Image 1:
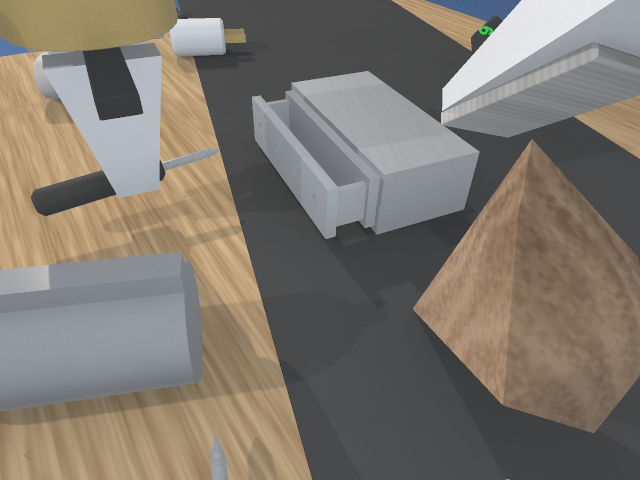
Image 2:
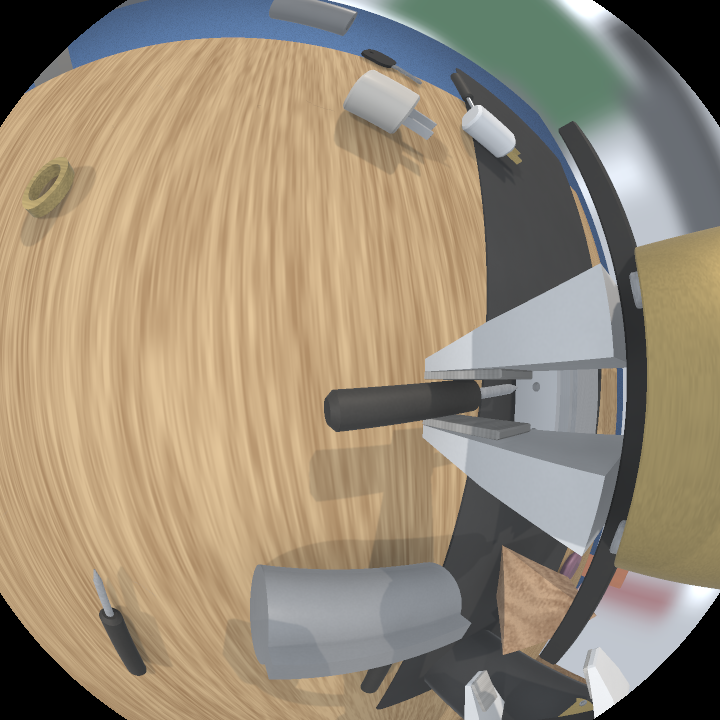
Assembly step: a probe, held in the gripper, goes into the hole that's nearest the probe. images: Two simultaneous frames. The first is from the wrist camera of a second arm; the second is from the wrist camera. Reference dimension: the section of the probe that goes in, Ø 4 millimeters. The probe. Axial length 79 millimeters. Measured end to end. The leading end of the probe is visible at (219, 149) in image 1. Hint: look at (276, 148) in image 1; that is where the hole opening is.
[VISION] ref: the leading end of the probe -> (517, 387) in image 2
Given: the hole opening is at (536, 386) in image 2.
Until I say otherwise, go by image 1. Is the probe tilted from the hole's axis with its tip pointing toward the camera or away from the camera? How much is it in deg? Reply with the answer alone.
away, 3°
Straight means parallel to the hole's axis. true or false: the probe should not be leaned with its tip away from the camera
true
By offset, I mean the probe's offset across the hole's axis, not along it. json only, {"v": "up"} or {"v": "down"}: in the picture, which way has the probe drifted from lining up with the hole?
{"v": "up"}
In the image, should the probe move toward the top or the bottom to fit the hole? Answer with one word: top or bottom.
bottom
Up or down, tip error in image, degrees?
Up 5°
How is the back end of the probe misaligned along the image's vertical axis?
Tilted down
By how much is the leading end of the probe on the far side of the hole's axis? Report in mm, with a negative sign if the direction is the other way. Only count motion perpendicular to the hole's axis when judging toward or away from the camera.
-2.8
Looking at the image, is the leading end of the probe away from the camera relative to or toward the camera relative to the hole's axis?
toward
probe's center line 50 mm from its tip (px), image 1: (109, 182)
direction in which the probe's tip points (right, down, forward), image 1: [0.87, -0.35, 0.36]
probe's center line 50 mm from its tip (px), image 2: (420, 401)
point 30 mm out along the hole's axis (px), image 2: (504, 387)
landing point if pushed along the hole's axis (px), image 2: (545, 386)
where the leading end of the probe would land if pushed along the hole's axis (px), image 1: (275, 138)
